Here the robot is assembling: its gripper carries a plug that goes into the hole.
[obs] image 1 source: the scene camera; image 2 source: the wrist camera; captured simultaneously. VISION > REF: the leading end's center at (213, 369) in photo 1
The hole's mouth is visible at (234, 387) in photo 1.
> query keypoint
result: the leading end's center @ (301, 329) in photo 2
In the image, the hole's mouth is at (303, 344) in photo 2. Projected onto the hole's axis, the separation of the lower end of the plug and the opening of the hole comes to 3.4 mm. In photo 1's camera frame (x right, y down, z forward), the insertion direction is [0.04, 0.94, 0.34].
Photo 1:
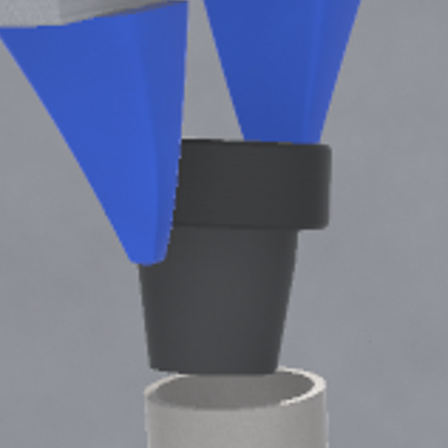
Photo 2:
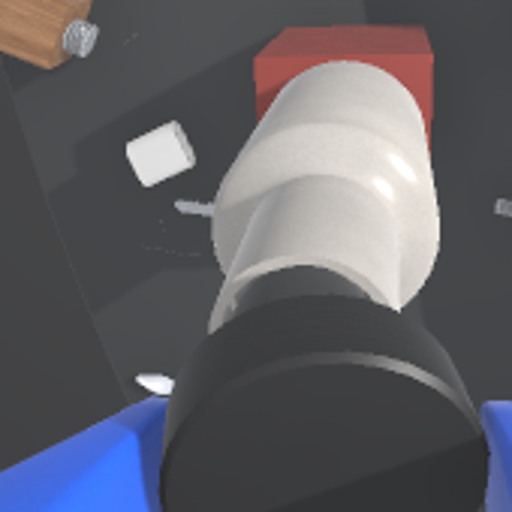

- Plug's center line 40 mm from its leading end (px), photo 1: (219, 169)
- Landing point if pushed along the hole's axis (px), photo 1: (214, 385)
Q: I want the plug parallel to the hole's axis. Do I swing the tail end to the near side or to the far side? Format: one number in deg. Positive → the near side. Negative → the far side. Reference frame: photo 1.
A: 8
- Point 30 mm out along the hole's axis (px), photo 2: (287, 443)
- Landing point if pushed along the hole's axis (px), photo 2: (303, 320)
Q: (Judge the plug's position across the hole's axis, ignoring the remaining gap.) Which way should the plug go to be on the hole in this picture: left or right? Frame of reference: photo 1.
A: right
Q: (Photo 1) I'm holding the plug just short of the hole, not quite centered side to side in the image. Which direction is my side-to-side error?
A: Leftward.
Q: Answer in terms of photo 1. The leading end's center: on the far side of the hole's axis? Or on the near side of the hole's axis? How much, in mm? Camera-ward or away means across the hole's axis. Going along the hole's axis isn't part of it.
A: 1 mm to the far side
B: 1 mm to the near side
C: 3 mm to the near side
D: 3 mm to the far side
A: D
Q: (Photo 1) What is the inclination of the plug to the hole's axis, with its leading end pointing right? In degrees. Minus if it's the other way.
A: -5
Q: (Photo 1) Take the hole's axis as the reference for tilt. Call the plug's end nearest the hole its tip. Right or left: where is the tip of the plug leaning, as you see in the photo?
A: left
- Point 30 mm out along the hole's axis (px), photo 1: (225, 240)
